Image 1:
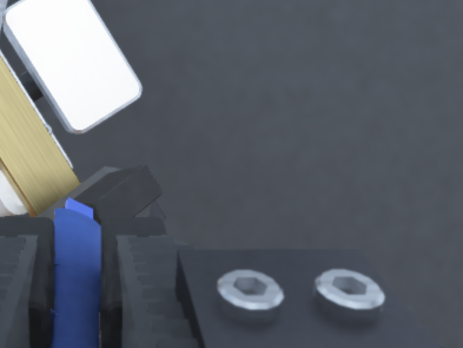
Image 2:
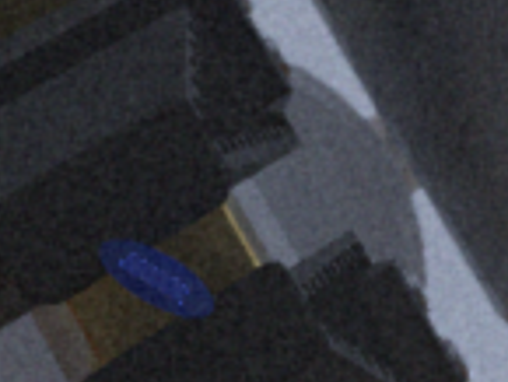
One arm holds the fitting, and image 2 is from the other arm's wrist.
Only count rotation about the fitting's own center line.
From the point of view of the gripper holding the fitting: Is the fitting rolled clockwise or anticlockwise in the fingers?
Clockwise
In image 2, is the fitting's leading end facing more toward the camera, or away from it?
Toward
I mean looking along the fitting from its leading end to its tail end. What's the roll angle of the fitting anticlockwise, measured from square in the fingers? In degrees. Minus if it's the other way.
28
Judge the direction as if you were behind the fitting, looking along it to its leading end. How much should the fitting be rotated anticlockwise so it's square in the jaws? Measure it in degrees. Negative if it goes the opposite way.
28
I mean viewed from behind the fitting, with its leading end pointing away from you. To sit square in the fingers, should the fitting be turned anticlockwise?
Yes
